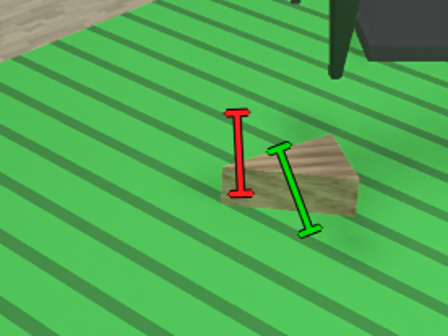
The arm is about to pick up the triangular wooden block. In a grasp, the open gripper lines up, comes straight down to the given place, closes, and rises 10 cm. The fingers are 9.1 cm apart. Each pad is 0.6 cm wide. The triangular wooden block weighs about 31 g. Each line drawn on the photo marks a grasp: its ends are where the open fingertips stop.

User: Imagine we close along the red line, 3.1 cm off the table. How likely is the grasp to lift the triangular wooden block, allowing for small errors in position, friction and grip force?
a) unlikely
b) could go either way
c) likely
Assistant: a
